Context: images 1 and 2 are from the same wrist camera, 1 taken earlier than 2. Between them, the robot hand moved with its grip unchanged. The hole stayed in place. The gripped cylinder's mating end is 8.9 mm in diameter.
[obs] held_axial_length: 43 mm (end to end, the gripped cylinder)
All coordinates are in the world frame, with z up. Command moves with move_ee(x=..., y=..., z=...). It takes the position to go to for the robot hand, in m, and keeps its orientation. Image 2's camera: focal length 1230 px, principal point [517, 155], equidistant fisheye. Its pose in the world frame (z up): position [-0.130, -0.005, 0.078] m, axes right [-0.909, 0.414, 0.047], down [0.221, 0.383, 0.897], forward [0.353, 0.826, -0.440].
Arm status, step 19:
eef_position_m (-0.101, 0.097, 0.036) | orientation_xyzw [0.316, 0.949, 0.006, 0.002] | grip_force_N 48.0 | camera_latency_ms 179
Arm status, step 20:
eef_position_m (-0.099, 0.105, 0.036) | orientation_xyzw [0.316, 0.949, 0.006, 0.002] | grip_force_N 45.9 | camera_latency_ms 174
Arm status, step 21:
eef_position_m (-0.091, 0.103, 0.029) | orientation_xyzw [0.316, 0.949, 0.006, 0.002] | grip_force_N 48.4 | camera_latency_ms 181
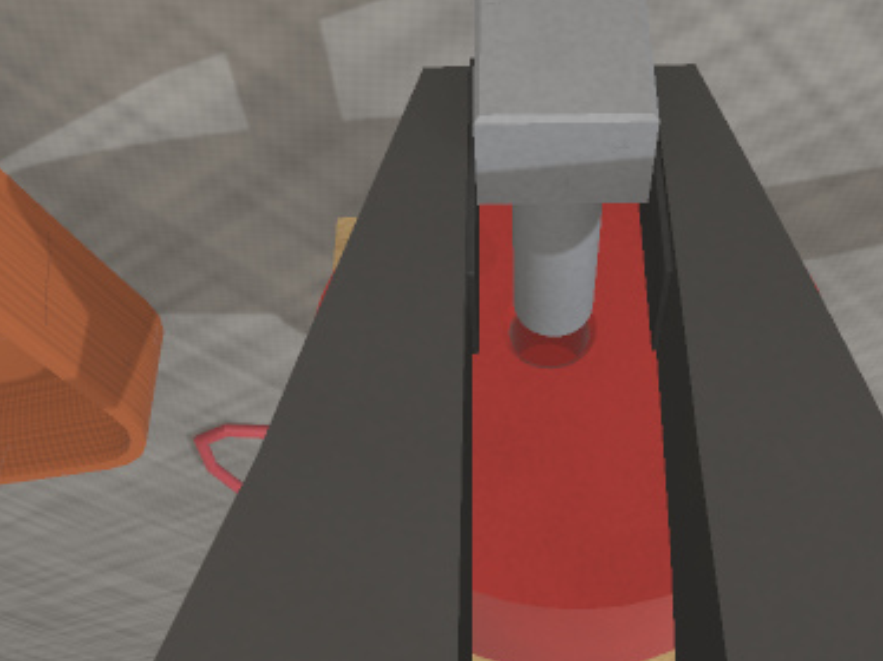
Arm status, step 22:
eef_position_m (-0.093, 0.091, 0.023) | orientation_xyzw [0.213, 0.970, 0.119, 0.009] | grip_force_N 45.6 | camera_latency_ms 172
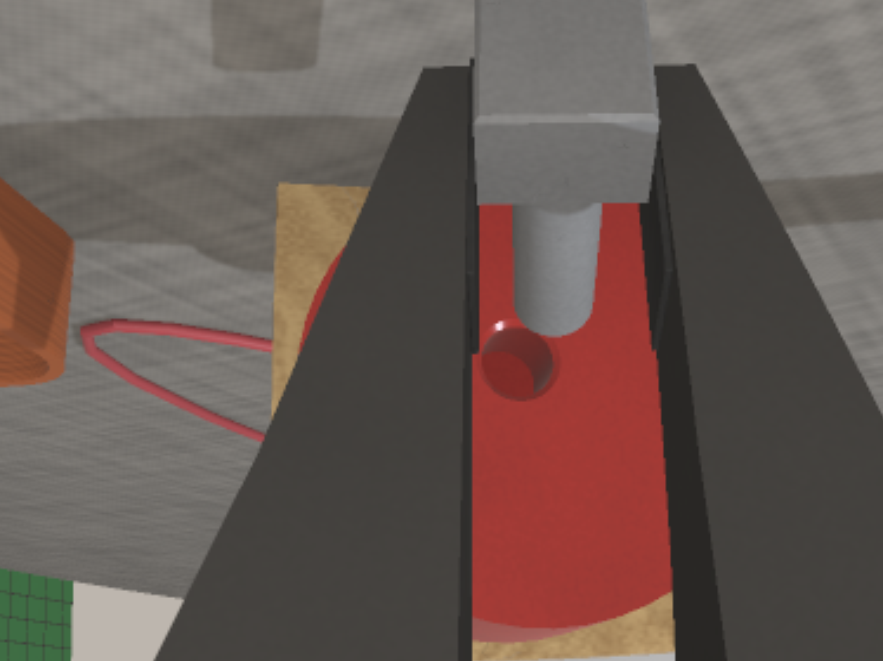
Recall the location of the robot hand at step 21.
(-0.091, 0.103, 0.029)
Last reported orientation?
[0.213, 0.970, 0.119, 0.009]
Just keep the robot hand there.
move_ee(x=-0.093, y=0.091, z=0.023)
